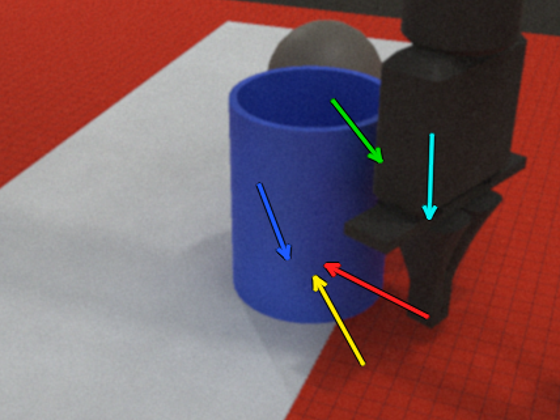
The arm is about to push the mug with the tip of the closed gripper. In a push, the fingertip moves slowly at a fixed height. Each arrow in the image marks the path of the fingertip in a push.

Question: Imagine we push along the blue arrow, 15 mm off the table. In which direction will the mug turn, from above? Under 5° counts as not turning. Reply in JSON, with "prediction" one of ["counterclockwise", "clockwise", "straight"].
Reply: {"prediction": "counterclockwise"}
